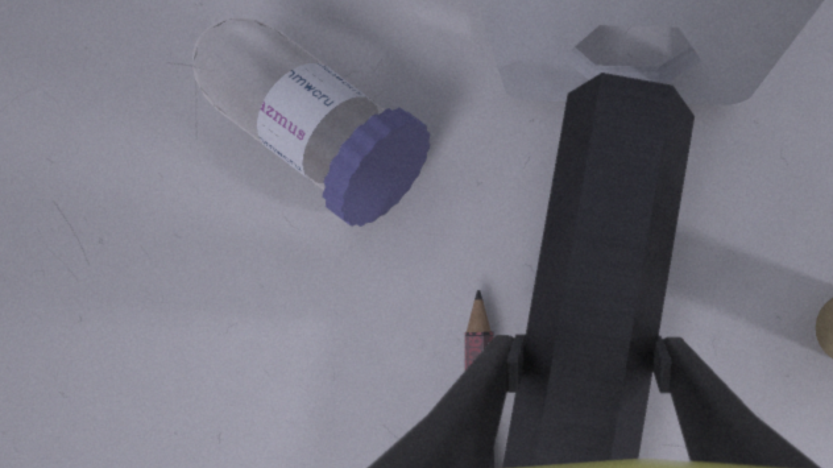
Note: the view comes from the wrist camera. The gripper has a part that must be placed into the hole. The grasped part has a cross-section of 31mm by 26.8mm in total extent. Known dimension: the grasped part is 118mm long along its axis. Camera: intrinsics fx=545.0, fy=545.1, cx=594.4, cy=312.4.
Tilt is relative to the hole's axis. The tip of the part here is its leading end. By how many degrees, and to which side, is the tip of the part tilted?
9° to the right
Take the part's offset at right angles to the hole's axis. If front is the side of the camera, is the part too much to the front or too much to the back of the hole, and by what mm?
Too much to the back, 3.2 mm.
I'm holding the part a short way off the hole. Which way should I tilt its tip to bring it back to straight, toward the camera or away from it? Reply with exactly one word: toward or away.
toward
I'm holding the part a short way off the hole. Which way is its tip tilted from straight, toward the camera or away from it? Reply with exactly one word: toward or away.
away
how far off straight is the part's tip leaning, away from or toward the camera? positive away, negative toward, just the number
+2°
